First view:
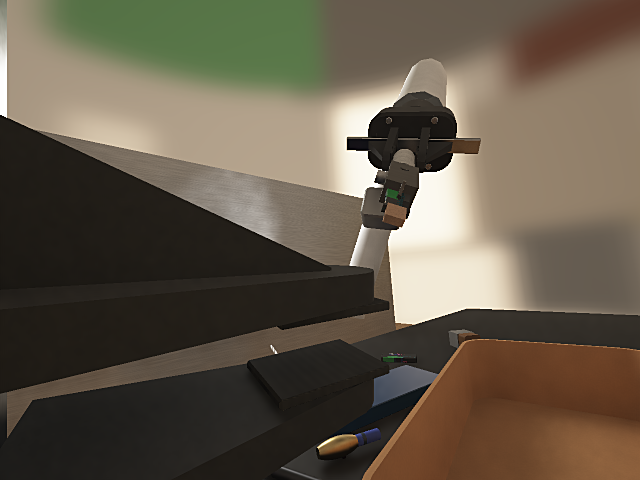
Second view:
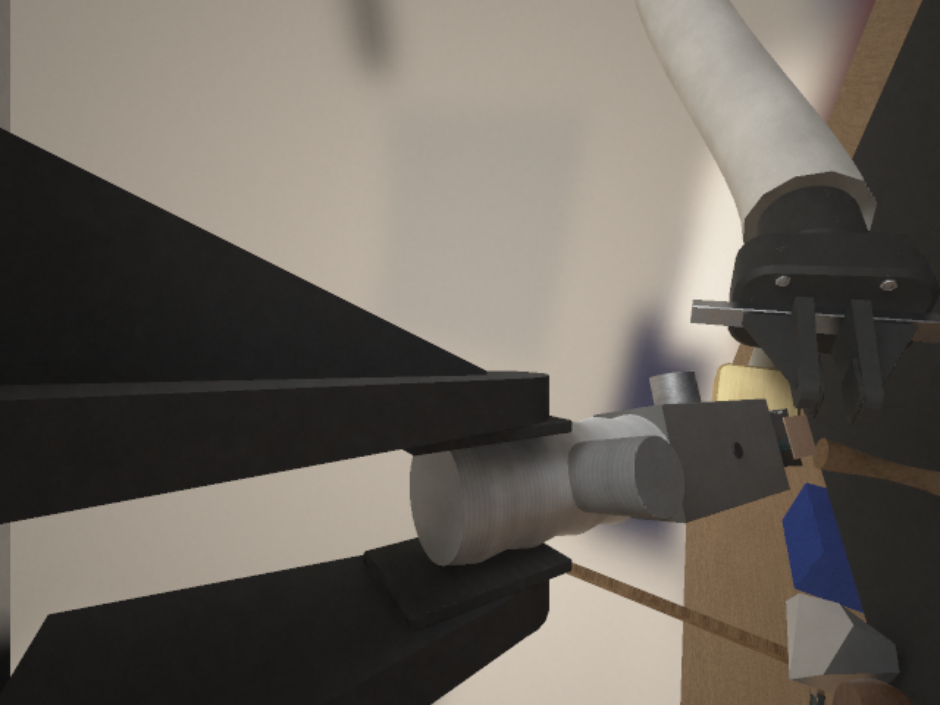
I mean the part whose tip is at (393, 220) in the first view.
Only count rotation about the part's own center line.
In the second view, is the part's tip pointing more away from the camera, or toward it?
Away
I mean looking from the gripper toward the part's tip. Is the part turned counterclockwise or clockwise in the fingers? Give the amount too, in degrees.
Counterclockwise, 15 degrees
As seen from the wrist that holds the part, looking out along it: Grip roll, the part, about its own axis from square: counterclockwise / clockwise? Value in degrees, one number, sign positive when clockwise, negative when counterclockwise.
-15
